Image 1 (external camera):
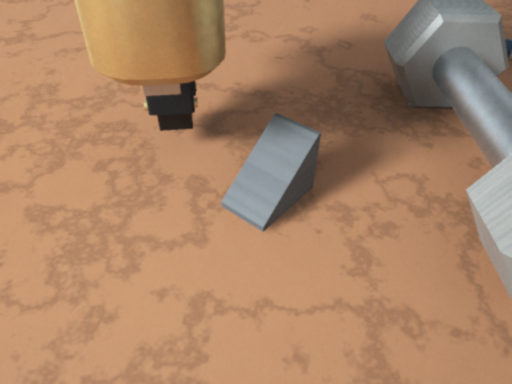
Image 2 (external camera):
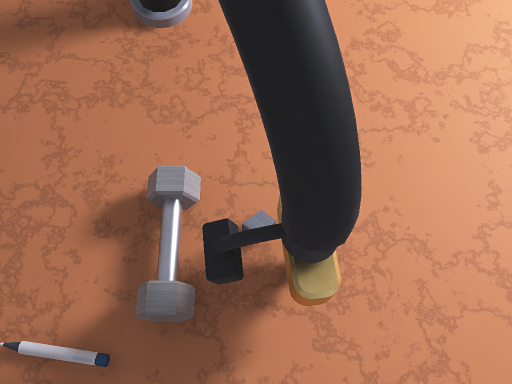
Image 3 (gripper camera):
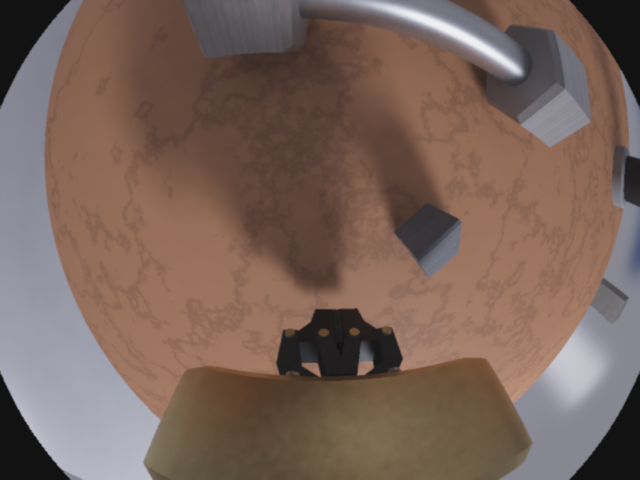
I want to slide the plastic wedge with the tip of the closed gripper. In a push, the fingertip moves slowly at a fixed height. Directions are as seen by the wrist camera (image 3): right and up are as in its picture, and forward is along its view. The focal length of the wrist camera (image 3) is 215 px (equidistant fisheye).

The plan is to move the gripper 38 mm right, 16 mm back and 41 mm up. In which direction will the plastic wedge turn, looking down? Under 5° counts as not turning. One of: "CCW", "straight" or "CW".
CW
